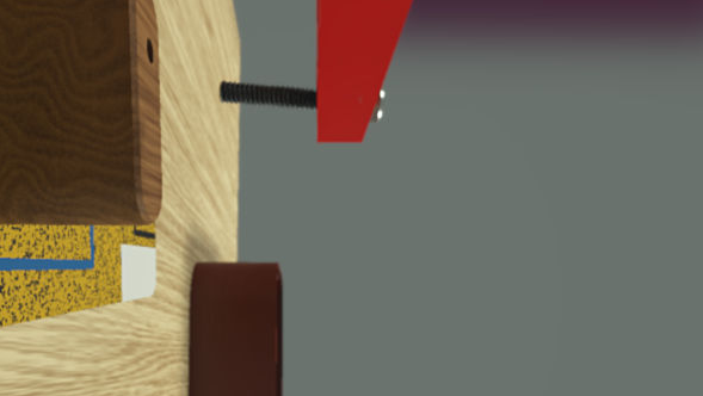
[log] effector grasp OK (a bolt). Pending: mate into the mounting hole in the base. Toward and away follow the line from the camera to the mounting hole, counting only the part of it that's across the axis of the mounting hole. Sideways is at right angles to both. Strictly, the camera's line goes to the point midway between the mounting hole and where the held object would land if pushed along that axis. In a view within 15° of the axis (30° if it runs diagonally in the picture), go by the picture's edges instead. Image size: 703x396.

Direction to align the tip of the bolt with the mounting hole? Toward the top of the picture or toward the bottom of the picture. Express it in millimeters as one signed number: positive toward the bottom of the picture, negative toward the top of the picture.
-6.9
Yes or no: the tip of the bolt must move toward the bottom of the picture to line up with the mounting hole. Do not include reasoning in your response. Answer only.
No
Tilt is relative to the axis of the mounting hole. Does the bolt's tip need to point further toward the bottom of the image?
Yes
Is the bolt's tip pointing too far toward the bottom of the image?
No
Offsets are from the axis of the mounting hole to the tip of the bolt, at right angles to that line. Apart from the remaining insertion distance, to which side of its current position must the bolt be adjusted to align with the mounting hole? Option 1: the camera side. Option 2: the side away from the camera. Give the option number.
2
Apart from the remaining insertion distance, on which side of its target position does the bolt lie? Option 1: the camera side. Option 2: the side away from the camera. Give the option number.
1
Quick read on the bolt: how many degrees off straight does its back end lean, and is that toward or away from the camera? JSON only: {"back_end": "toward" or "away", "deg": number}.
{"back_end": "toward", "deg": 6.8}
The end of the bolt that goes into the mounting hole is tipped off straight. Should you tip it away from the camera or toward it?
toward
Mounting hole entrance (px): (150, 50)
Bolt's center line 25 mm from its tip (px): (357, 102)
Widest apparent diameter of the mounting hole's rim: 27 px
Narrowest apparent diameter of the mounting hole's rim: 6 px
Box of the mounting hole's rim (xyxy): [146, 37, 153, 63]
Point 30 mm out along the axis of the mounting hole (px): (308, 51)
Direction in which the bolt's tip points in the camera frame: [-0.99, -0.11, 0.08]
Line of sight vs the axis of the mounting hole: 75.5°
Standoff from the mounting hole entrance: 13.9 mm
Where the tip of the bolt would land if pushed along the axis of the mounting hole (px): (145, 91)
